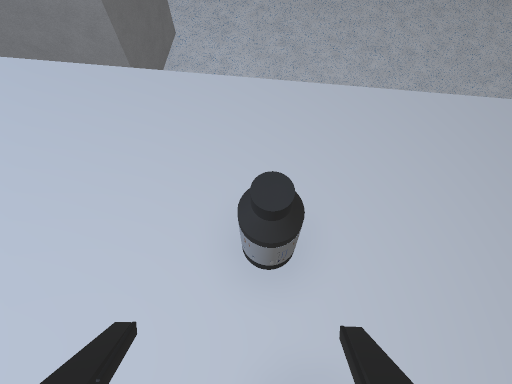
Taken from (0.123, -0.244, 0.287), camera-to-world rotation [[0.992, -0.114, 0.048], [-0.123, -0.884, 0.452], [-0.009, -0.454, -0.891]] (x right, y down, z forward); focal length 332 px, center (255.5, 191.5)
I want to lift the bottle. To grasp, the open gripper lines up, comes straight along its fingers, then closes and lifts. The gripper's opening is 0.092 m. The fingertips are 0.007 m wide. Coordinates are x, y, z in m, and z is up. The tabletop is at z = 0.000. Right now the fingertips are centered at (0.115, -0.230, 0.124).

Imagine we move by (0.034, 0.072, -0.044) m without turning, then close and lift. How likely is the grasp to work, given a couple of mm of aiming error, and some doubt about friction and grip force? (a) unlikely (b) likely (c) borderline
c

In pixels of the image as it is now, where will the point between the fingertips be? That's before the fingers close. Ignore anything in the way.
(281, 214)

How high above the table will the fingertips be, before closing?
0.080 m

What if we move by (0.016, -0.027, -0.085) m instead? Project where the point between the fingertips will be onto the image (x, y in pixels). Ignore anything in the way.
(273, 382)

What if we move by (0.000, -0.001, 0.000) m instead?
(238, 332)

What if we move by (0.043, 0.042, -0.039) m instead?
(303, 253)

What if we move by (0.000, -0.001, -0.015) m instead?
(240, 335)
